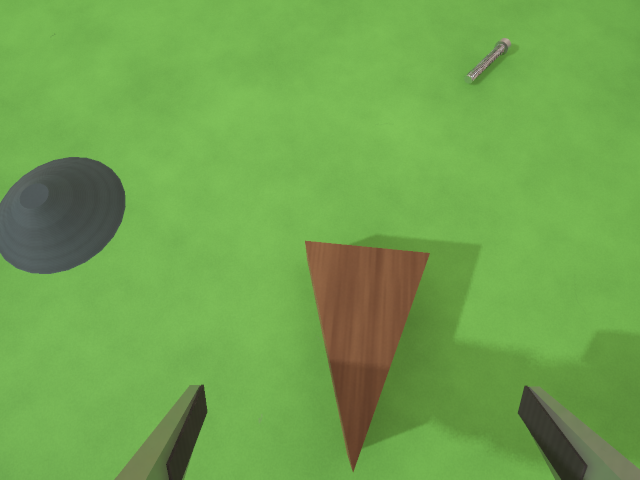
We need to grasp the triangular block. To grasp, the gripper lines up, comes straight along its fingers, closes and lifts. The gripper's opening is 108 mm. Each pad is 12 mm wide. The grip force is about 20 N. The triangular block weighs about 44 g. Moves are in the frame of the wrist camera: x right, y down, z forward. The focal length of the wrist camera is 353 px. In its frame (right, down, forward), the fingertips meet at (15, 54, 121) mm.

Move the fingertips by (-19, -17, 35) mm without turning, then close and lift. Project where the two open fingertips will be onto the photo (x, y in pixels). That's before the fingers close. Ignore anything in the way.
(188, 324) and (431, 325)

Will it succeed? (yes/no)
yes

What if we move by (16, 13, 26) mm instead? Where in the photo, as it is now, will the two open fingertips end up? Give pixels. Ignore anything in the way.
(264, 400) and (523, 401)

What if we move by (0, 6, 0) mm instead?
(205, 416) and (520, 417)

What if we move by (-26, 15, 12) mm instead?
(147, 424) and (434, 425)

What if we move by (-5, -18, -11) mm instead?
(180, 356) and (525, 357)
